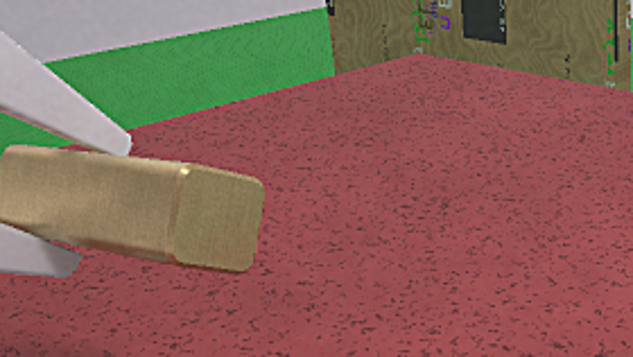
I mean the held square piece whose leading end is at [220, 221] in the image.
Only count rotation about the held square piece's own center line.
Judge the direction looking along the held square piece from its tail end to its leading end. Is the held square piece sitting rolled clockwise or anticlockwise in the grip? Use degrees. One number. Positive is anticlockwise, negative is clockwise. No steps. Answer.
-14

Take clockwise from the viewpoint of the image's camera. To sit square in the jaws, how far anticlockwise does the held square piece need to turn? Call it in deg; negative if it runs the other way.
-14

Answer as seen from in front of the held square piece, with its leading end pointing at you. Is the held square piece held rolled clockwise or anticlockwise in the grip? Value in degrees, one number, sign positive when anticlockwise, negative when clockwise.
+14
